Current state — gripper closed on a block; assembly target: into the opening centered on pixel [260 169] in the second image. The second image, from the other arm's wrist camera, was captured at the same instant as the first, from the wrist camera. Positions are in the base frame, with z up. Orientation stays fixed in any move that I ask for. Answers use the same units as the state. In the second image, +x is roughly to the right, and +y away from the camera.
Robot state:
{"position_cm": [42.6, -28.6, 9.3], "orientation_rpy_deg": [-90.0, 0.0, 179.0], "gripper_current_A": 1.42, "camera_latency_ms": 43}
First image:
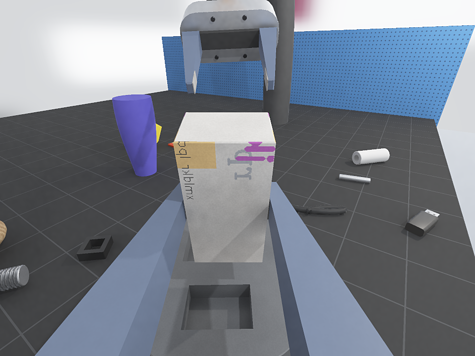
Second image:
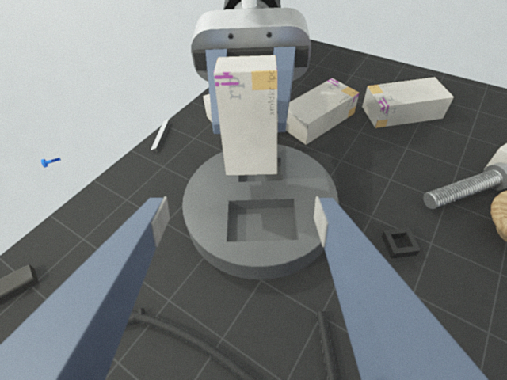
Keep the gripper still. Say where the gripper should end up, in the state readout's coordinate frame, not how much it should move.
[42.6, -28.6, 9.3]
